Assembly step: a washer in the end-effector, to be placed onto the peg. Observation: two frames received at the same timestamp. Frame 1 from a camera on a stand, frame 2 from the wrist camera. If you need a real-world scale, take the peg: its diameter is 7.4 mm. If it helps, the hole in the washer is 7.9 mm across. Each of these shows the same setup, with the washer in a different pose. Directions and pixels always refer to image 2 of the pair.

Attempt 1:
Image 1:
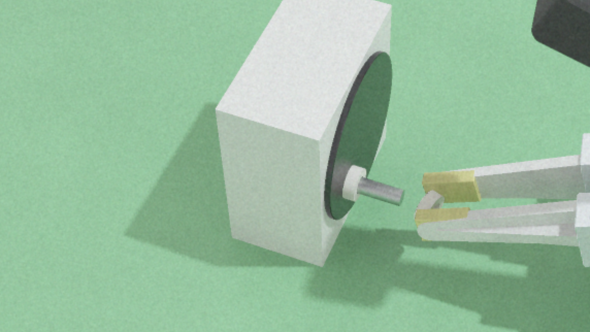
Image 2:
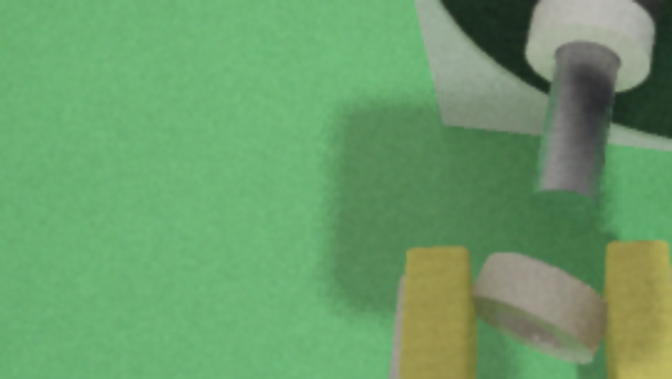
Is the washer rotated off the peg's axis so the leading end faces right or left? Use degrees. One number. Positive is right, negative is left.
+16

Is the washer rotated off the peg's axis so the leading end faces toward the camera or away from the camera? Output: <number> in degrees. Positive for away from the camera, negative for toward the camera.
-4
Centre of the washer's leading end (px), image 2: (550, 286)

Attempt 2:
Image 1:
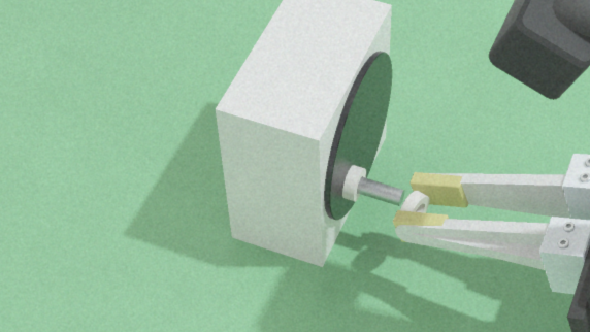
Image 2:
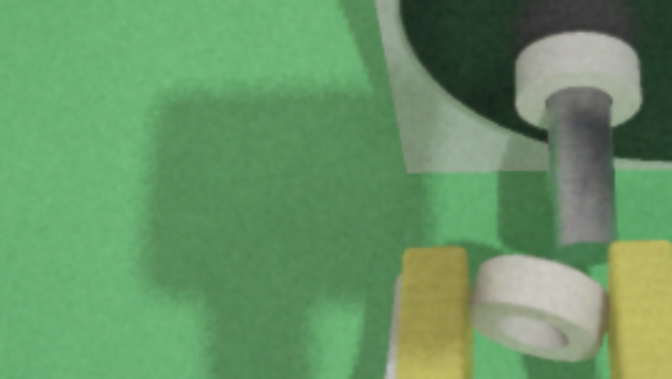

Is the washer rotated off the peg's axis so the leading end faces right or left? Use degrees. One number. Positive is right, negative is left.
+17

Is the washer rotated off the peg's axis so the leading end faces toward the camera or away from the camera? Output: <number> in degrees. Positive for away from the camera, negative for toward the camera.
+3
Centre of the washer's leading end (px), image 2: (546, 286)
